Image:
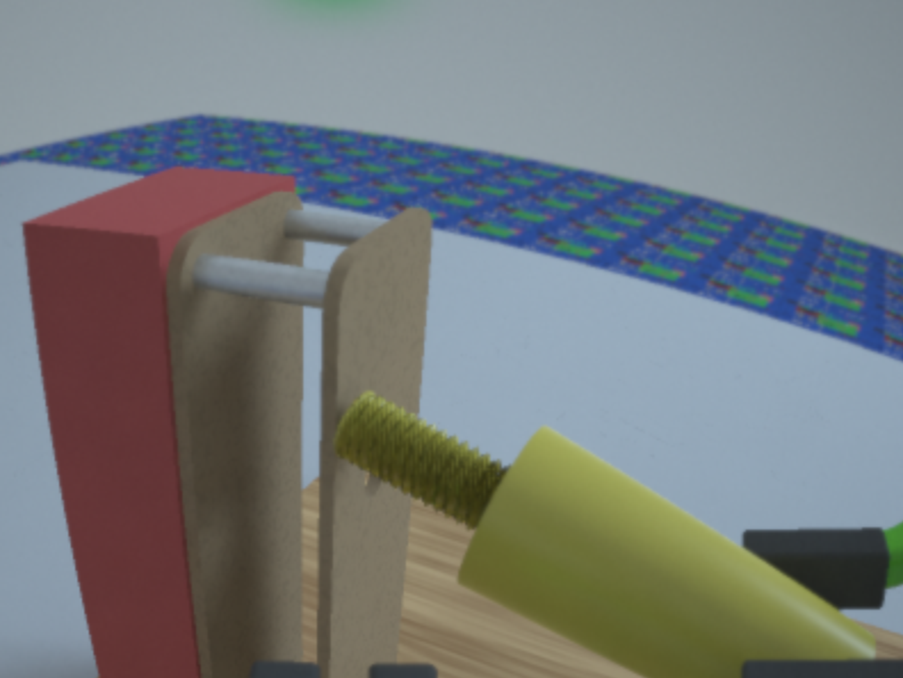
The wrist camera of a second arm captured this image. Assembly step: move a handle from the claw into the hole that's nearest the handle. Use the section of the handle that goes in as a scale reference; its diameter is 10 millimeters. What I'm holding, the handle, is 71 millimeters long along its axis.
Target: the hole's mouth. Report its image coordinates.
(377, 466)
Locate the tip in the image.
(353, 423)
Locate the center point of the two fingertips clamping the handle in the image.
(742, 632)
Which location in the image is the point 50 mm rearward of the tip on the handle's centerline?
(694, 612)
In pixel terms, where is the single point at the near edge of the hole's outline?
(367, 464)
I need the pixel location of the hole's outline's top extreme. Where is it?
(384, 432)
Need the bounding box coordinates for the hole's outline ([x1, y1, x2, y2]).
[364, 432, 388, 498]
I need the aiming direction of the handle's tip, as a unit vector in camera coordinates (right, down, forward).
[-0.82, -0.47, 0.32]
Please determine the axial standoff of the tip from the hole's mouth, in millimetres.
1.3 mm
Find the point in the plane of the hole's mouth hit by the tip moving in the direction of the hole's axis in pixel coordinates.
(344, 420)
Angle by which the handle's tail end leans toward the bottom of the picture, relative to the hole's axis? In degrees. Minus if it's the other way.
15
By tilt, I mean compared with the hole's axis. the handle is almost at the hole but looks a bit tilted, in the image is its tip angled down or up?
its tip is angled up.
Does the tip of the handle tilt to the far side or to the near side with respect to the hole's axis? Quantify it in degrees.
Far side, 2 degrees
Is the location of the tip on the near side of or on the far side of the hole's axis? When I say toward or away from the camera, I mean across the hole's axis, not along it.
Near side
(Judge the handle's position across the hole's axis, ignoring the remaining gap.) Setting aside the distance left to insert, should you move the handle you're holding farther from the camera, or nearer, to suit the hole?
Farther
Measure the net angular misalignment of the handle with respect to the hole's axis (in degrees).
15 degrees
